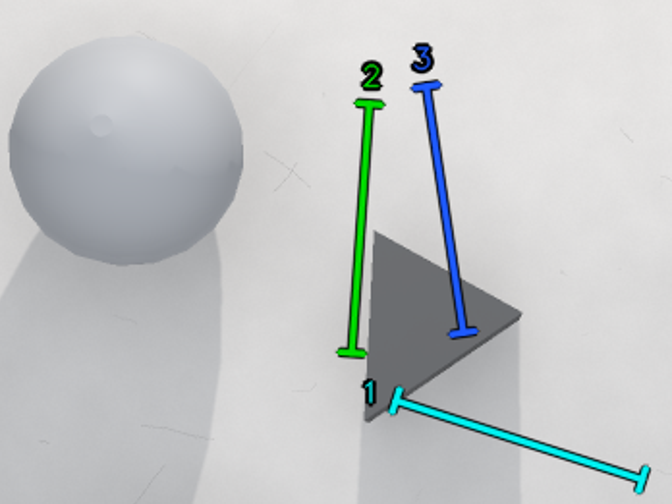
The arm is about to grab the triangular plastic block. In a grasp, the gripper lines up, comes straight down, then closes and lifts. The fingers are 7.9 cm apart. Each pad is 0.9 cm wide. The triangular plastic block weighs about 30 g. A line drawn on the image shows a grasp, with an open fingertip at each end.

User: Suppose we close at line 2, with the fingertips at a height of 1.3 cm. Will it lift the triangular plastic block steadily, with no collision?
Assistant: No.
